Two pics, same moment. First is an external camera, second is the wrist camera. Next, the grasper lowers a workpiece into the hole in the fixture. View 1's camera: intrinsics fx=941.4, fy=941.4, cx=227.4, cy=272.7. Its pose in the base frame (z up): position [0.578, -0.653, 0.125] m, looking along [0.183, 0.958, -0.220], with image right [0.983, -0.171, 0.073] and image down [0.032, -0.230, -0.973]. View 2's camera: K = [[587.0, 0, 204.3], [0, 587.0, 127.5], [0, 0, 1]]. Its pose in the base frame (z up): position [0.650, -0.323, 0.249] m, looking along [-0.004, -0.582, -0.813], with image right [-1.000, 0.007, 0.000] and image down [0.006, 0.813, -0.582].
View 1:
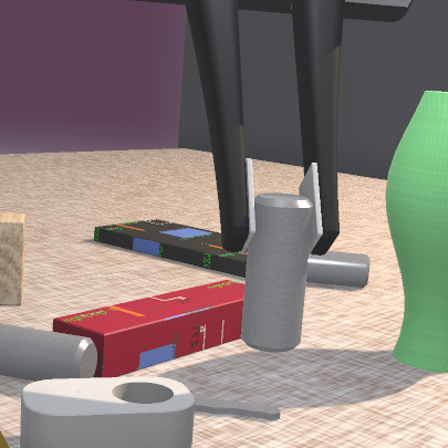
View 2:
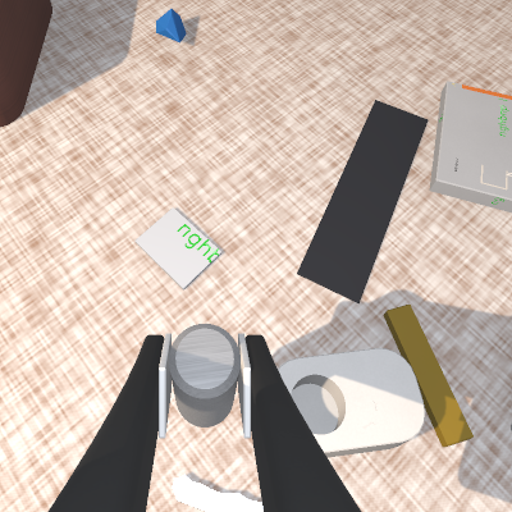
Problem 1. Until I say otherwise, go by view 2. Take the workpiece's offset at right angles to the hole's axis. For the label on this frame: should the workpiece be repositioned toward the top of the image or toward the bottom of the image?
Top
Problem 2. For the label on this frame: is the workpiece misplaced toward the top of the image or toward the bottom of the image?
Bottom
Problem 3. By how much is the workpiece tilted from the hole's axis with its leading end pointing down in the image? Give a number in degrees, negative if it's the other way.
0
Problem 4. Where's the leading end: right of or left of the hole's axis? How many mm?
Left, 40.9 mm
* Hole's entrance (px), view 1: [142, 392]
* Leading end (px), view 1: [270, 344]
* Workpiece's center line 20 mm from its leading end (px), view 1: [275, 285]
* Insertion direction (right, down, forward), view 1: [-0.07, 0.97, 0.22]
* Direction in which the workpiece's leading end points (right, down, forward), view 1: [-0.07, 0.97, 0.22]
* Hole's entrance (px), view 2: [317, 403]
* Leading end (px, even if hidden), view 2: [204, 396]
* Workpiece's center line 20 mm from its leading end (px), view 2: [204, 382]
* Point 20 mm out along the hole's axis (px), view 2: [327, 391]
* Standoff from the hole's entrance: 16.8 mm
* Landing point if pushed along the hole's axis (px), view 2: [204, 406]
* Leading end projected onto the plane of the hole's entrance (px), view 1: [265, 393]
